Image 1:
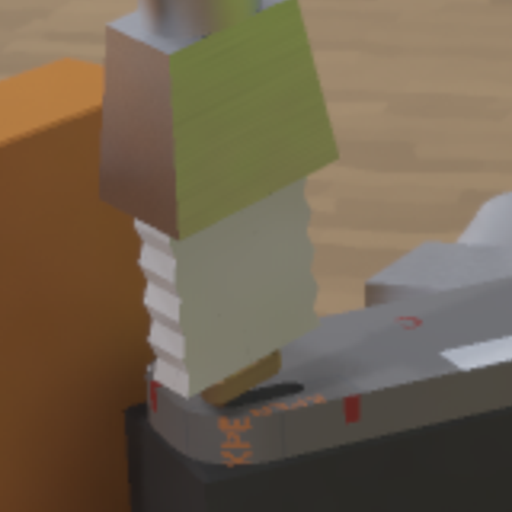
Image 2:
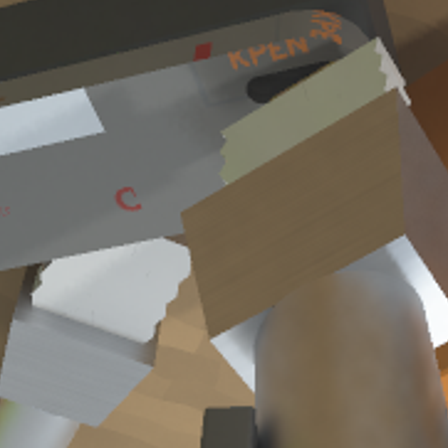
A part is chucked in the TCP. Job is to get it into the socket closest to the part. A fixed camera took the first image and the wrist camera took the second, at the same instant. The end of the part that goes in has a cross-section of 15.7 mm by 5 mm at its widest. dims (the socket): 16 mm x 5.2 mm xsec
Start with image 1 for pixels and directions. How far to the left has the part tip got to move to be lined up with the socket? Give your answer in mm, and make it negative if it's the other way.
-2.5

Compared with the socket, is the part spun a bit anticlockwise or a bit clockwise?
anticlockwise

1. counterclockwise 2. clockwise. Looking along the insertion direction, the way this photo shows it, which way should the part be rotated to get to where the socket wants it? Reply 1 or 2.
2

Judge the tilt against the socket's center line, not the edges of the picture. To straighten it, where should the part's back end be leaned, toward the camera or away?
It should be leaned away from the camera.

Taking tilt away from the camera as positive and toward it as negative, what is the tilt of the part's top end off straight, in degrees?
-10°
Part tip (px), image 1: [241, 383]
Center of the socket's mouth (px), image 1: [258, 395]
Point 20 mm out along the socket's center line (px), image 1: [252, 279]
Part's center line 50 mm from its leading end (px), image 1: [212, 111]
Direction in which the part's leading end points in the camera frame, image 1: [0.10, 0.86, 0.51]
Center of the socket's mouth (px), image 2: [294, 82]
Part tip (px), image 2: [309, 91]
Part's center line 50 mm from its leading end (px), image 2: [329, 254]
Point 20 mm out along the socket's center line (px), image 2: [290, 157]
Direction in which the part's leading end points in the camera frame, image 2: [-0.05, -0.61, 0.79]
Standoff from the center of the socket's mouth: 2.4 mm
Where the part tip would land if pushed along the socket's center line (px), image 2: [310, 83]
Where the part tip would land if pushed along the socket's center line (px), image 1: [242, 396]
